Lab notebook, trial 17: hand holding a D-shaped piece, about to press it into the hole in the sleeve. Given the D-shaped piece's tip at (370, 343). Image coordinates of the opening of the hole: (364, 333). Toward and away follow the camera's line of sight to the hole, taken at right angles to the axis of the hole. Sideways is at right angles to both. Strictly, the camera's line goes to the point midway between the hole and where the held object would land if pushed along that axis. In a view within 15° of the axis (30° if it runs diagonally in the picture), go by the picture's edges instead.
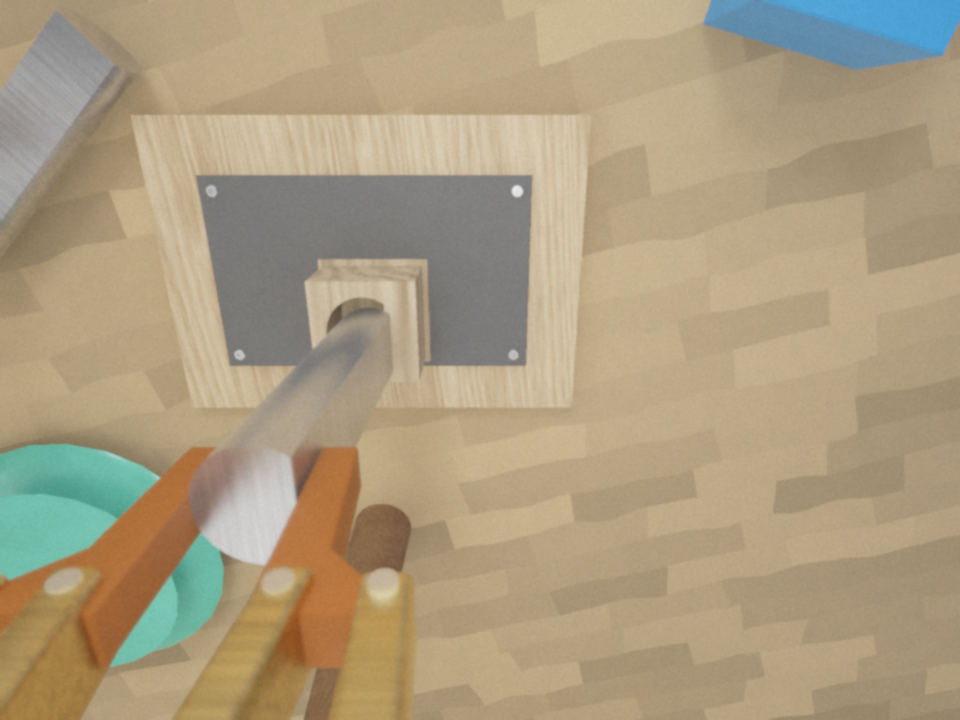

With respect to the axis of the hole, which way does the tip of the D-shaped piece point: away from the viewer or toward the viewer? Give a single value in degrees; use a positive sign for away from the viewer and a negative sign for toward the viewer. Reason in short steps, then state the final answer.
If it were straight, the D-shaped piece would be seen about 23° from end-on
It's seen about 22° from end-on
Its back end leans 23 - 22 = 1° toward the viewer, so its tip points away from the viewer
Answer: 1
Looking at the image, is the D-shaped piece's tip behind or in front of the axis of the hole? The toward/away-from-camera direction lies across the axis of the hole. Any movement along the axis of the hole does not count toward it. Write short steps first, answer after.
Tip at (370, 343), hole at (364, 333)
Gap along the axis ≈ 0.9 mm
Pushed straight in, it lands at (371, 342)
Its miss has a component of 4.4 px away from the viewer
Scale that way ≈ 2.59 px/mm
Offset = 4.4 / 2.59 = 1.7 mm
Answer: behind
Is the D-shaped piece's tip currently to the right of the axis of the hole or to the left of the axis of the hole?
right
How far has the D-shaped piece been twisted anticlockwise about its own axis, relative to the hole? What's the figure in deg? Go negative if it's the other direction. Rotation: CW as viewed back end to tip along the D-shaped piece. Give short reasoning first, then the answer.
Across its tip, its midline runs from (342, 342) to (399, 343)
Matched to the hole, that would run from (342, 342) to (399, 343)
So it's rolled about 0°
Answer: 0
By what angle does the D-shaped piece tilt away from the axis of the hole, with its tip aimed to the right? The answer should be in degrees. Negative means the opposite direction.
3
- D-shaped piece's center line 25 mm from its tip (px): (354, 367)
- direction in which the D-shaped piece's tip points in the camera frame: [0.03, -0.33, 0.94]
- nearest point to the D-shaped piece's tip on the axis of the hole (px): (363, 334)
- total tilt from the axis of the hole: 3°
